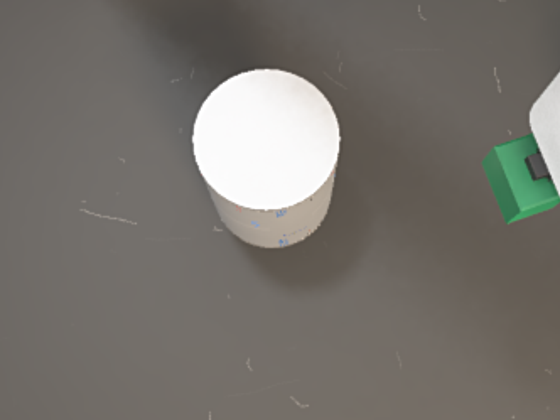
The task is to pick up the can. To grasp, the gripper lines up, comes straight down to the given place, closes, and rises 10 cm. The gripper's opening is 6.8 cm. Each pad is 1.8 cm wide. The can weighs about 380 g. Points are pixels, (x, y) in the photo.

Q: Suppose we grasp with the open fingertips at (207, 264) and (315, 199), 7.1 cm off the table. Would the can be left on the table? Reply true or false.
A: true
